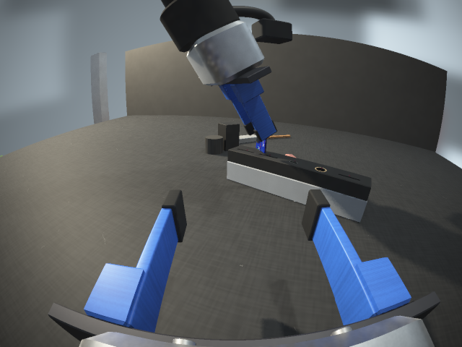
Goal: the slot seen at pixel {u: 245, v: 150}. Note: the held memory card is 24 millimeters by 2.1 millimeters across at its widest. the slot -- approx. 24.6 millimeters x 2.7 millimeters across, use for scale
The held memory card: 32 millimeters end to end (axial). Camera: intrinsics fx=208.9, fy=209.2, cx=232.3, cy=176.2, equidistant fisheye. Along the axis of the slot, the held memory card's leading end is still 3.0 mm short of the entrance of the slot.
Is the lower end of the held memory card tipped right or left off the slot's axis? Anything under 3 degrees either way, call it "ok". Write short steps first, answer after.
Lower end at [260, 150]
10 mm back along its center line: [261, 142]
If it were straight, that would be at [261, 142]
The difference has a component of 0.0 px left
At about 0.81 px/mm, that's 0.0 / 0.81 = 0.0 mm
Its tail end leans asin(0.0 / 10) = 0° that way
So: ok

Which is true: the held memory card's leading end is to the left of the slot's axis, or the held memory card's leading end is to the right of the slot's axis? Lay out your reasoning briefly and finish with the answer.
Lower end at [260, 150], slot at [245, 150]
Gap along the axis ≈ 3.0 mm
Pushed straight in, it lands at [260, 152]
Its miss has a component of 15.0 px right
Scale that way ≈ 0.79 px/mm
Offset = 15.0 / 0.79 = 19.0 mm
So: Right

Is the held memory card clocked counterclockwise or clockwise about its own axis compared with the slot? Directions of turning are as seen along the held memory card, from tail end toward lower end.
Clockwise

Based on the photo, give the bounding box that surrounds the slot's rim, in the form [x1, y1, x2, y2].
[237, 148, 254, 152]

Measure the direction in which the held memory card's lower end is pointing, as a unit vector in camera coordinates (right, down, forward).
[-0.03, 0.92, 0.40]

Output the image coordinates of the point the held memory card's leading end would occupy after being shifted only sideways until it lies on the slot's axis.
[245, 148]
